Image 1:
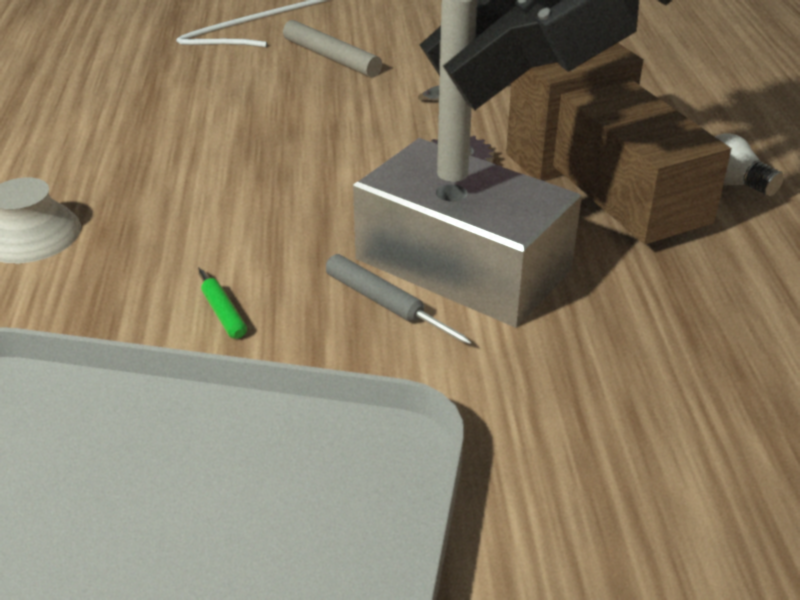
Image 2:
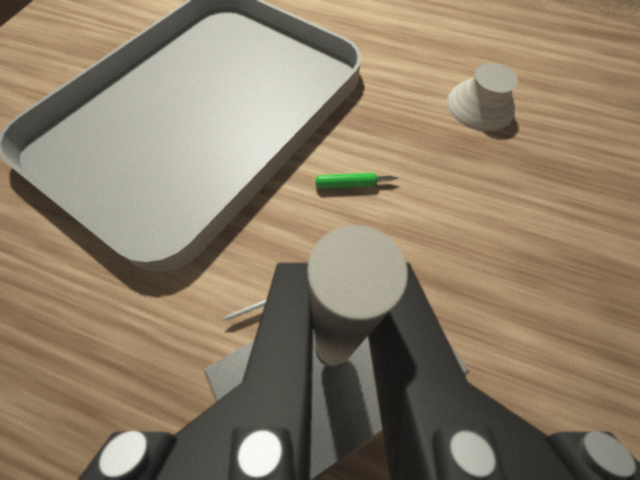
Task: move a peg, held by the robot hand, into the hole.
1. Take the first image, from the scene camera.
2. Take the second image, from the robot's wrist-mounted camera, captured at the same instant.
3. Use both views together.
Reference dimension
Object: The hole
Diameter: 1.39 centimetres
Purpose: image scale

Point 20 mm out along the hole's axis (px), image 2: [335, 340]
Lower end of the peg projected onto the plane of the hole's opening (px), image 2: [333, 348]
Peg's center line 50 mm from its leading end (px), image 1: [456, 65]
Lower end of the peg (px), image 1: [452, 173]
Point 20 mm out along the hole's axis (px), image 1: [453, 152]

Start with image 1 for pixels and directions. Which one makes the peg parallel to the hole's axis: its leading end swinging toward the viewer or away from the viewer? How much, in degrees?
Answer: 0 degrees
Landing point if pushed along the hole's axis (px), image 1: [452, 192]
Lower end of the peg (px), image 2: [334, 345]
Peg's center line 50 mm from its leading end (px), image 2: [343, 314]
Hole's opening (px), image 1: [451, 192]
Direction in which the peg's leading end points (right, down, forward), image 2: [0.00, 0.42, 0.91]
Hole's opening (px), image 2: [333, 347]

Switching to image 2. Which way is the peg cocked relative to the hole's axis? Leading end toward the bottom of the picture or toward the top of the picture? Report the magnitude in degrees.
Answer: 0 degrees
